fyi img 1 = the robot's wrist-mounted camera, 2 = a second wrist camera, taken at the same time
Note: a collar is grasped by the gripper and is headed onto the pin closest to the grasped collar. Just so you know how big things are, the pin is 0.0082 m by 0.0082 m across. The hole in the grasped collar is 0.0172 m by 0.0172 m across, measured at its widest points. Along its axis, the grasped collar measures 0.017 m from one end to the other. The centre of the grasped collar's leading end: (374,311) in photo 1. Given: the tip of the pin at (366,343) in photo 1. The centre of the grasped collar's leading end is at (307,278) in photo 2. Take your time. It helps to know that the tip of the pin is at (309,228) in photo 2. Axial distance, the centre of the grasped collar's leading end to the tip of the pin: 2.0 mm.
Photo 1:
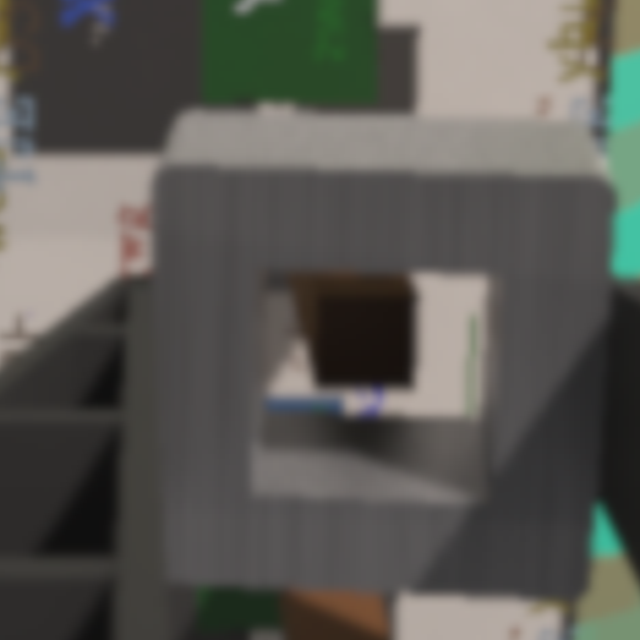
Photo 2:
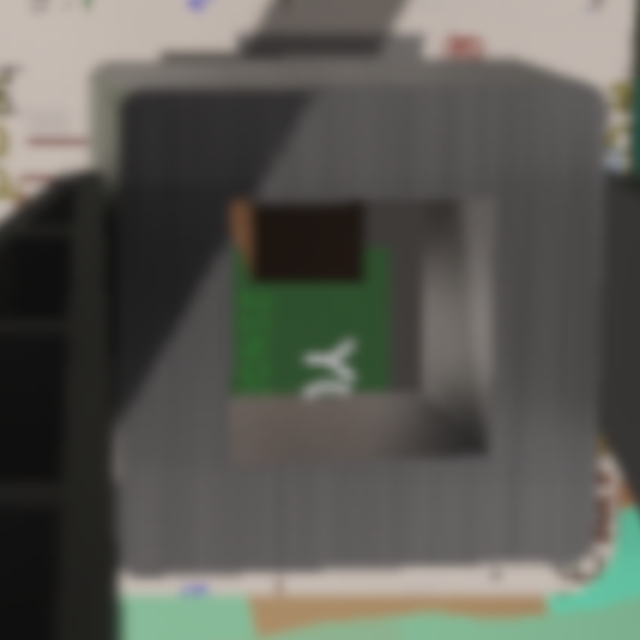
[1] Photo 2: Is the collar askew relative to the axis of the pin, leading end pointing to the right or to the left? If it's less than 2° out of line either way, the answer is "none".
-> left

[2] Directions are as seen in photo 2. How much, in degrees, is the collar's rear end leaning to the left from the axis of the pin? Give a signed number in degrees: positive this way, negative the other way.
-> -6.4

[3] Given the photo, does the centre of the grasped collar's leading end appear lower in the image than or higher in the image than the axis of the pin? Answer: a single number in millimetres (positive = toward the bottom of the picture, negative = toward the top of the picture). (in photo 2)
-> +3.3

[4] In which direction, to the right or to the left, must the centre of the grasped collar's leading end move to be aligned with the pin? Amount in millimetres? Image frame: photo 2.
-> 0.3 mm right
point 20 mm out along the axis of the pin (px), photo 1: (397,436)
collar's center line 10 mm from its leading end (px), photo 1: (374,354)
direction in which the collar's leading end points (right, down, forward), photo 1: [0.11, -0.28, 0.95]
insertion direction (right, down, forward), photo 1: [0.00, -0.27, 0.96]
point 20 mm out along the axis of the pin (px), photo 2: (340,285)
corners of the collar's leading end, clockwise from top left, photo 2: (86,60), (528,55), (517,486), (86,501)
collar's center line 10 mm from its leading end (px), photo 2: (338,308)
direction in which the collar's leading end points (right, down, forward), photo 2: [-0.11, -0.13, 0.99]
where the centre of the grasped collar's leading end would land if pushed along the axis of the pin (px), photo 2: (304,273)
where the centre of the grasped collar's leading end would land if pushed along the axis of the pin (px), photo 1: (371,303)

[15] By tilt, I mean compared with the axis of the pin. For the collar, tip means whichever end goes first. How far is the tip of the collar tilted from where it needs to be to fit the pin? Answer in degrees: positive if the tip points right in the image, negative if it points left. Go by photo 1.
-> +6.1°
